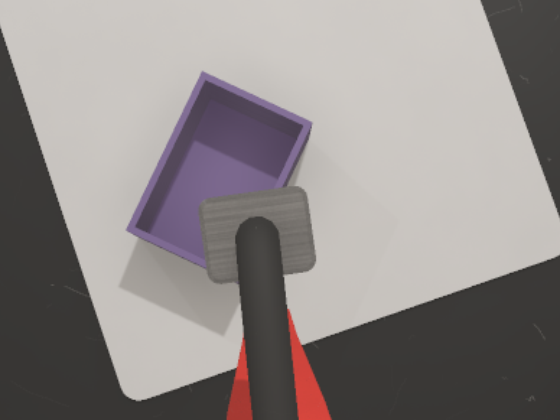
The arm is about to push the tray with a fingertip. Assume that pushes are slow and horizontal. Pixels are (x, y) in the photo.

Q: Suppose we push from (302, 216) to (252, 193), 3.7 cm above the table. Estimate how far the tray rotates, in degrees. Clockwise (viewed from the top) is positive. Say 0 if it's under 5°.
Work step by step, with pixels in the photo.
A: In the photo, it goes mostly left.
The center of mass is at (222, 183). Projected to the push's height, it's at (220, 179).
The push's line passes through the center of mass.
Pushing left, through the center of mass, slides it with almost no turn.
Answer: 0
